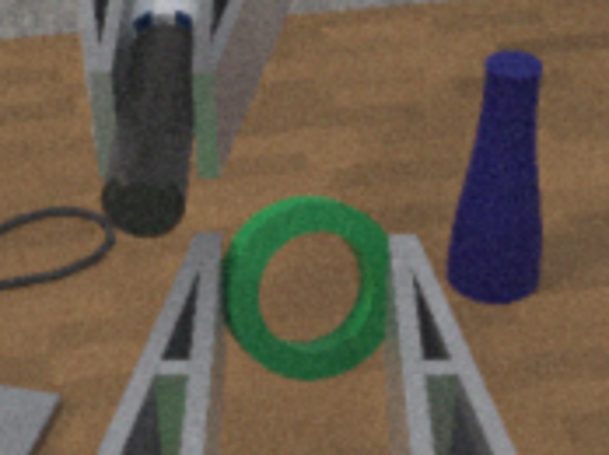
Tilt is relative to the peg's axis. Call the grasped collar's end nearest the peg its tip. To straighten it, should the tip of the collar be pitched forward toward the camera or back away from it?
The tip should be pitched forward toward the camera.

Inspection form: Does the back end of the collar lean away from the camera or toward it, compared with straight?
The back end leans 27° toward the camera.

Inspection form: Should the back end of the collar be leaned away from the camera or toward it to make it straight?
The back end should be leaned 27° away from the camera.

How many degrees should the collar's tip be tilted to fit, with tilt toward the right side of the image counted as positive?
17°

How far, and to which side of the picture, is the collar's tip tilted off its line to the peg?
17° to the left

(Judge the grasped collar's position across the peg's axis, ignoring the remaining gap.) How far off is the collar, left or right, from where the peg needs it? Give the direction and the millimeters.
19.7 mm right

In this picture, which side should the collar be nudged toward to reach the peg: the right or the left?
It should be nudged toward the left.
